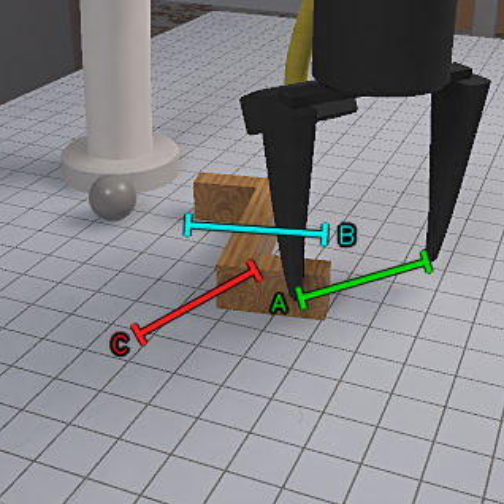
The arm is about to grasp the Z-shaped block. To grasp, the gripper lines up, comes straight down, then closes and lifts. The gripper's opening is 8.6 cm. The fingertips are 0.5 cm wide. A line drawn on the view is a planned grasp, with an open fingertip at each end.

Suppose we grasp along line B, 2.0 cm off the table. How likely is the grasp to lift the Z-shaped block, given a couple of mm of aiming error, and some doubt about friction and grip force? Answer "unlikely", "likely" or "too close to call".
likely
